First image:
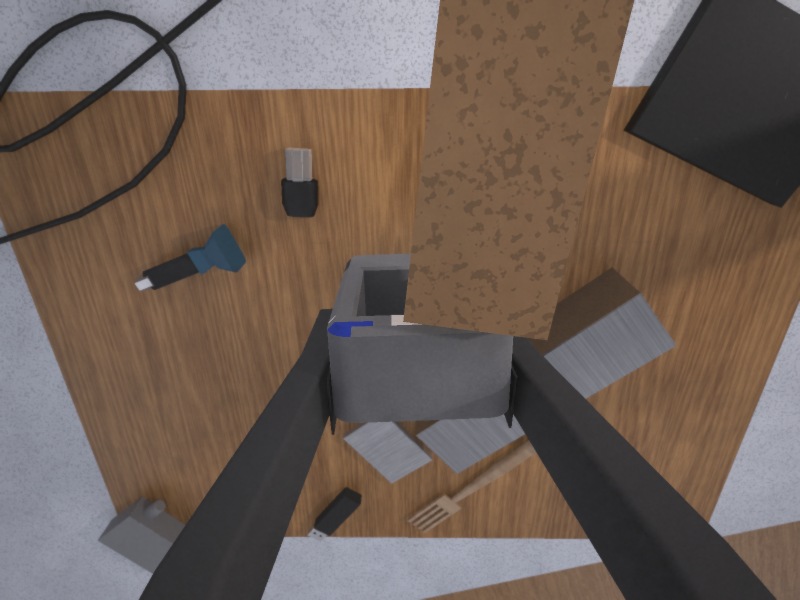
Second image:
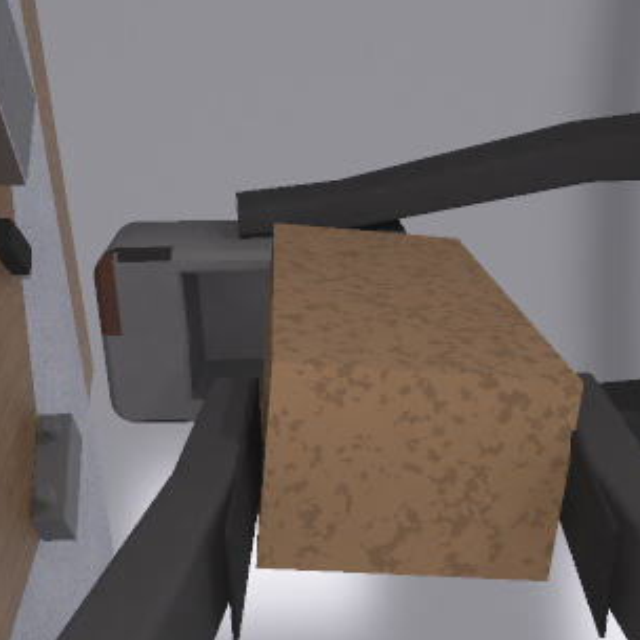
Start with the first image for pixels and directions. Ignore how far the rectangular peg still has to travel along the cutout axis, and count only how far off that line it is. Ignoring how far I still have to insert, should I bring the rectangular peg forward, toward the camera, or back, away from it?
I should bring it back.
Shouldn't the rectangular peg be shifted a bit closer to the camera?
No
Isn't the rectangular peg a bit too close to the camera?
Yes
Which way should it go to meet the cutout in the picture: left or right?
Left
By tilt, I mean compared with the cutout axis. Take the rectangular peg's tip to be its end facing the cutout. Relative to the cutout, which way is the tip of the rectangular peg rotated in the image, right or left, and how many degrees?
Left, 7 degrees
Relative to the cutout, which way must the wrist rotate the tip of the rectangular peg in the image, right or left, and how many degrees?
Right, 7 degrees
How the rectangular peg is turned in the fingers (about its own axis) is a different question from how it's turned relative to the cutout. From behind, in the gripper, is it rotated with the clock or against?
with
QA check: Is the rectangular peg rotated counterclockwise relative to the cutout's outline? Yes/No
No
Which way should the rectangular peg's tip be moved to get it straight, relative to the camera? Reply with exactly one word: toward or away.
toward
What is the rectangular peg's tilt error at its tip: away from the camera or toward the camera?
The tip is off by 3° away from the camera.
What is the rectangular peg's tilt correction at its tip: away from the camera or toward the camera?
The tip needs 3° toward the camera.
